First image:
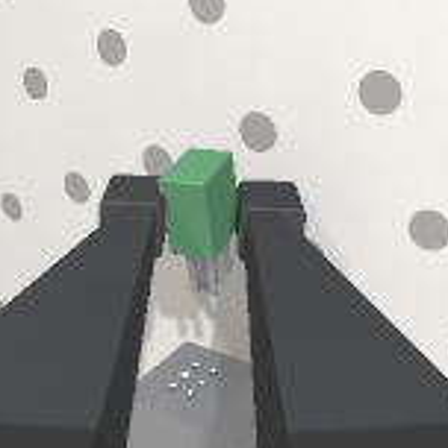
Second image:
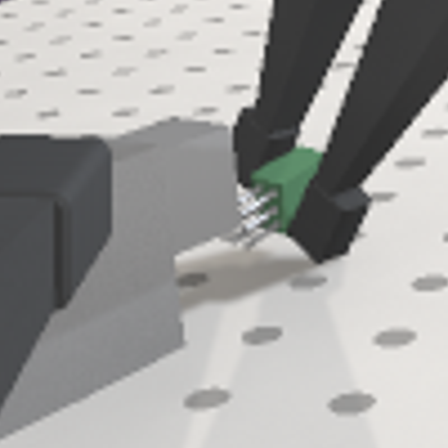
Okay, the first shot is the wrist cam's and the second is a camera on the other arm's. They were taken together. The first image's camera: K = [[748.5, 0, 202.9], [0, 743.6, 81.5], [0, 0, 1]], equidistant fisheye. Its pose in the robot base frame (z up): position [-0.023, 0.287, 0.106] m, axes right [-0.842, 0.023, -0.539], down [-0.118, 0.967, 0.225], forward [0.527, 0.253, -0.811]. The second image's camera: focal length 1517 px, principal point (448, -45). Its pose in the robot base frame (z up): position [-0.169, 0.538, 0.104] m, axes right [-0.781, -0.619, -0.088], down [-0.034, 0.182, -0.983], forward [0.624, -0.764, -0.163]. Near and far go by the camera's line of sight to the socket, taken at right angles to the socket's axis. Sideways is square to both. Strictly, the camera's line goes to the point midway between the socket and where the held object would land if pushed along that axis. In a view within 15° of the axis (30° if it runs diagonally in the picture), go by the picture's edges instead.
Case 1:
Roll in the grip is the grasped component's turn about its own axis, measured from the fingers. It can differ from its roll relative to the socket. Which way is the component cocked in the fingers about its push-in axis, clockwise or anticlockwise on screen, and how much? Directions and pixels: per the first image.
clockwise, 23°
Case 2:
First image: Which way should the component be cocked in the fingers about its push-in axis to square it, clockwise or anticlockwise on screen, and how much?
anticlockwise, 23°
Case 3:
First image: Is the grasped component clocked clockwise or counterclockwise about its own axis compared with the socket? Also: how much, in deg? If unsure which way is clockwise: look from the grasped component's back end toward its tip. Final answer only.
counterclockwise, 8 degrees
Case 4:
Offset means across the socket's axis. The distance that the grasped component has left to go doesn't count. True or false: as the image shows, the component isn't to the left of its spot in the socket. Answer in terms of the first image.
True
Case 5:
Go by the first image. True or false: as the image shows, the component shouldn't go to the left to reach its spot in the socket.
False
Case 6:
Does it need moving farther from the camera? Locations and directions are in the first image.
No.
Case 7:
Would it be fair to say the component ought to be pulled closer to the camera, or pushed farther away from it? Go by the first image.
pulled
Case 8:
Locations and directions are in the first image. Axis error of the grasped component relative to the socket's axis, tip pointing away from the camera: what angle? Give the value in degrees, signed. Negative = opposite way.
6
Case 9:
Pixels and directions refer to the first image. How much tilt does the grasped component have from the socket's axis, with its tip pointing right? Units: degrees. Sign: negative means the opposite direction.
6
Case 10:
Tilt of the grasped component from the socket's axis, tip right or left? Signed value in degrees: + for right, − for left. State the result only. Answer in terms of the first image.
6
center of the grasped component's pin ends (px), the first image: (212, 281)
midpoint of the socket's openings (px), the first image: (193, 380)
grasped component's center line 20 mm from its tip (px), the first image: (198, 182)
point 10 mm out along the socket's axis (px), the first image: (191, 331)
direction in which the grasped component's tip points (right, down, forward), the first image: [0.12, 0.93, 0.35]
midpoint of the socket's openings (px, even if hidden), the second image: (207, 170)
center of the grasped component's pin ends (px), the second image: (237, 227)
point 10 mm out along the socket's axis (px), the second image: (247, 155)
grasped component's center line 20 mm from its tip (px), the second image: (306, 181)
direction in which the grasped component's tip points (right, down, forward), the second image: [-0.58, 0.32, -0.75]
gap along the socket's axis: 10.3 mm
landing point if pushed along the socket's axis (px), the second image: (196, 245)
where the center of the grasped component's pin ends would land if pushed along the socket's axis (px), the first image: (213, 329)
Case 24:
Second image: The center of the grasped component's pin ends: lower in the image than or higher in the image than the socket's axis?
lower
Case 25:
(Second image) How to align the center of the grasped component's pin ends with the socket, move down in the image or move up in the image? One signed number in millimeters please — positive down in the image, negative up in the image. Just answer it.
-11.7
